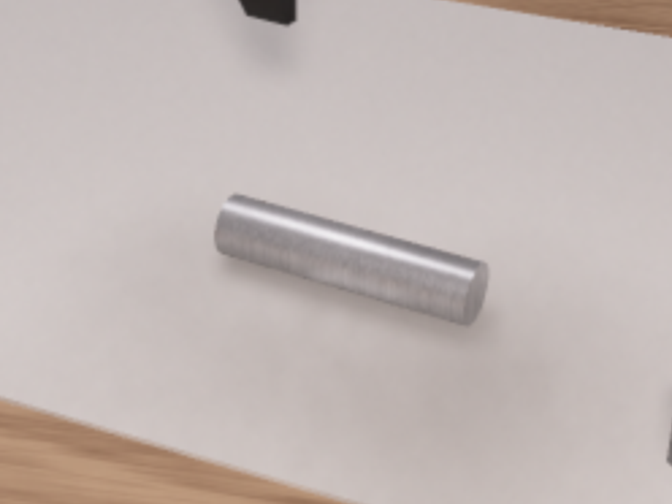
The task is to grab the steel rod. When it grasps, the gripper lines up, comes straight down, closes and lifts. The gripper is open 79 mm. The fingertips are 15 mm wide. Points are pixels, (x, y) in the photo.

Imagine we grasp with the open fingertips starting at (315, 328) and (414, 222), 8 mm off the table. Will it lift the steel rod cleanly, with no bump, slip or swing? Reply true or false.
true
